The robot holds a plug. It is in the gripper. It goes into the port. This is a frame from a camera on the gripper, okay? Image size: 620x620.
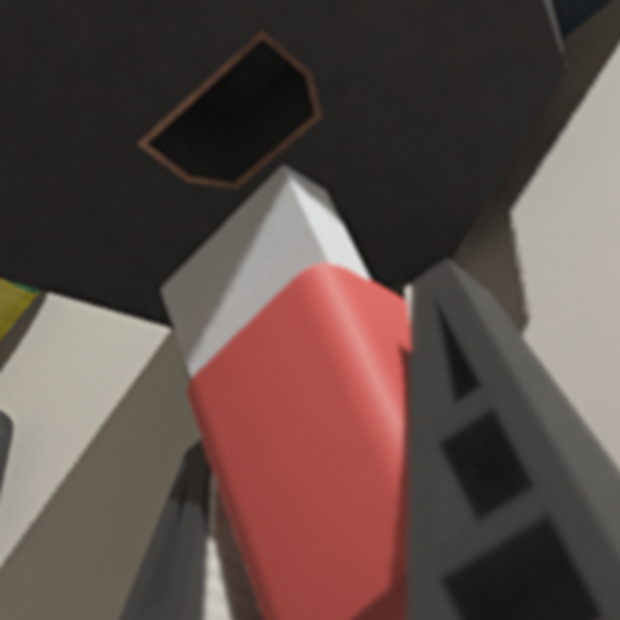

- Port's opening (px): (238, 121)
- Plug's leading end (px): (255, 247)
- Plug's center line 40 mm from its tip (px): (379, 535)
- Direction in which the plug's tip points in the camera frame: [-0.30, -0.69, 0.66]
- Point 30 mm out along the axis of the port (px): (230, 287)
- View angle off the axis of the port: 34.1°
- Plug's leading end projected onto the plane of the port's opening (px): (259, 131)
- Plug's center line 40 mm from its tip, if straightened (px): (247, 535)
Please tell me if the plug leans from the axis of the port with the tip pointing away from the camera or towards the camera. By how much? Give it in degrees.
Towards, 2.4°
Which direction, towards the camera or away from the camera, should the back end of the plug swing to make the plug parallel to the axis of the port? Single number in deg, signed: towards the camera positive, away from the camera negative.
2.4
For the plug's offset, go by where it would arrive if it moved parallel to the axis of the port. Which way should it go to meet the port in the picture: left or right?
Left
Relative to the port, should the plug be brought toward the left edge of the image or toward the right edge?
It should be brought toward the left edge.
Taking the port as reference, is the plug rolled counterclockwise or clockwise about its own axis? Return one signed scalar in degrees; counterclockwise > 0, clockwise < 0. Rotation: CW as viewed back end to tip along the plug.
0.0
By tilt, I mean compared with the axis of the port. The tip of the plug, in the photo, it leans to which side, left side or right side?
left
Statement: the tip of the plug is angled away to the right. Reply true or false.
false
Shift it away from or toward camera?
Toward
